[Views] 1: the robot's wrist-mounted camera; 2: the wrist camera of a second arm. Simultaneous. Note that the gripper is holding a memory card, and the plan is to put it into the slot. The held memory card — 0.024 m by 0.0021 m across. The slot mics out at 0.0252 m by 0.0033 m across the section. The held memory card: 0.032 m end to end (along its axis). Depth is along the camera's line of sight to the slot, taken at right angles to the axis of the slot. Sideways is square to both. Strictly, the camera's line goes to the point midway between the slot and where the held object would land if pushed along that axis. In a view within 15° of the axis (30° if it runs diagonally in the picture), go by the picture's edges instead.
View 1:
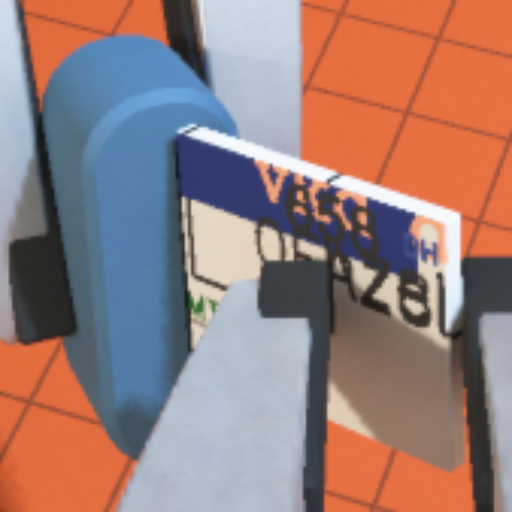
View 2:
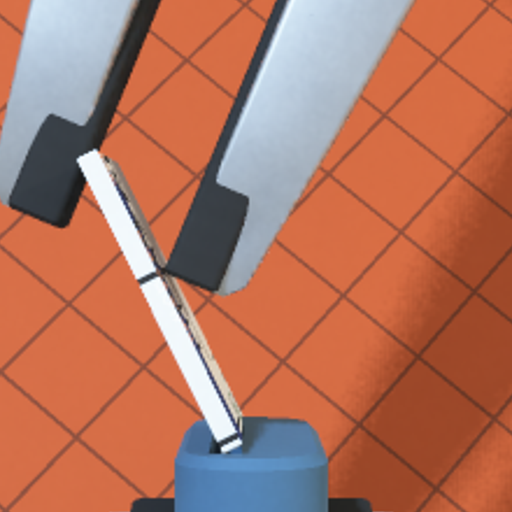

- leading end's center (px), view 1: x=191, y=244
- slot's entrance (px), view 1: x=198, y=255
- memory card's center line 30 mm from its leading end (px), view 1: x=438, y=339
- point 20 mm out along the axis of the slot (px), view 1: x=270, y=352
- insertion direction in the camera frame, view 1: [-0.40, -0.33, 0.86]
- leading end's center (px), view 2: x=234, y=433
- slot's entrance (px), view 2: x=227, y=438
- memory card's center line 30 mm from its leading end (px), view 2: x=107, y=177
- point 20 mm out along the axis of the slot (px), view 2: x=227, y=250
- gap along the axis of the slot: 1 mm
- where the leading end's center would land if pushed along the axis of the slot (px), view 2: x=234, y=440
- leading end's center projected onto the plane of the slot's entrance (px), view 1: x=189, y=240
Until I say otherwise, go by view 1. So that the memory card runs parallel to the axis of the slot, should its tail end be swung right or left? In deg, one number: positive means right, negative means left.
-23
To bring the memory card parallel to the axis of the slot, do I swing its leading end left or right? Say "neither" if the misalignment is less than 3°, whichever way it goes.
right
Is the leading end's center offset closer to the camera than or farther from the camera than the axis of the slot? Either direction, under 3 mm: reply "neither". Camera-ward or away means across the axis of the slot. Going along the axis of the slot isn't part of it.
neither
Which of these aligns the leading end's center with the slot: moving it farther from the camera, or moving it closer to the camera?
farther
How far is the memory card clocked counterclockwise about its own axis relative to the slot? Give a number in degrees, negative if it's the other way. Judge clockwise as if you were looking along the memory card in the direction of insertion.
0
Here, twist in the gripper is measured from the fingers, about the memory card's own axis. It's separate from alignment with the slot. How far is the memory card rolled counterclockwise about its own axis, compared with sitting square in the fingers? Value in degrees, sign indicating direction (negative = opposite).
1
